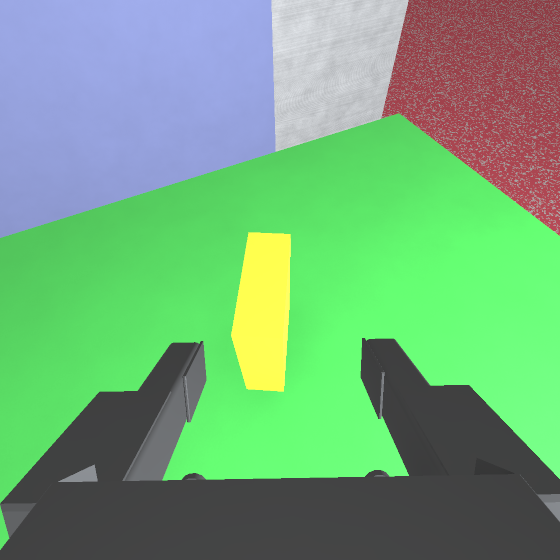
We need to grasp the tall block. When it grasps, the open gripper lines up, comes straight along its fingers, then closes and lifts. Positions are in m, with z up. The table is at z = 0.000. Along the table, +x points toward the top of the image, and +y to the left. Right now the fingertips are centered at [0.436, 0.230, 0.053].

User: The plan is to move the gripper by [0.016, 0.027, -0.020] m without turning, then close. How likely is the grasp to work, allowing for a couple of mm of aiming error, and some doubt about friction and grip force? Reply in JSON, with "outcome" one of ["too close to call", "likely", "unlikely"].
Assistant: {"outcome": "likely"}

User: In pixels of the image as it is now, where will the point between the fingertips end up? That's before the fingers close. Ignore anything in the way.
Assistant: [231, 345]

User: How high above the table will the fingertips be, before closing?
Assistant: 0.034 m

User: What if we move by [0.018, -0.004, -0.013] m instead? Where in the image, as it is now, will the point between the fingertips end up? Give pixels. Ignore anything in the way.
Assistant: [290, 335]

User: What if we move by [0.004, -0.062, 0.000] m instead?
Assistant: [422, 349]

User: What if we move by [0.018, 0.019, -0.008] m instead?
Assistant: [243, 330]

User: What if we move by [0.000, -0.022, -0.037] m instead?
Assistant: [325, 386]
